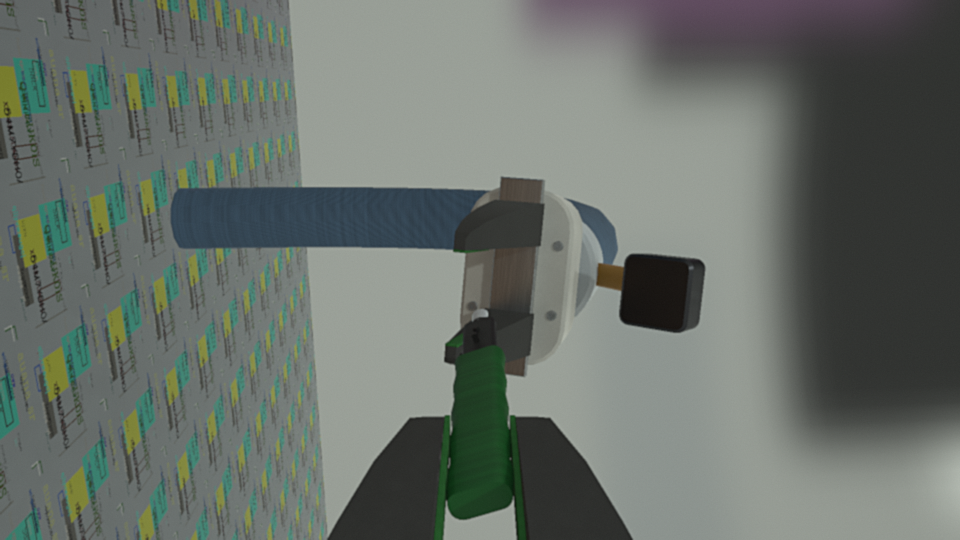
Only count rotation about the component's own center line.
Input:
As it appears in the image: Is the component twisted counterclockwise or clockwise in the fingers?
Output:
counterclockwise
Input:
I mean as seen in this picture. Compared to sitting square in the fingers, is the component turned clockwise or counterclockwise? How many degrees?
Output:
20° counterclockwise
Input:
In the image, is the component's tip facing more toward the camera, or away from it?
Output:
away
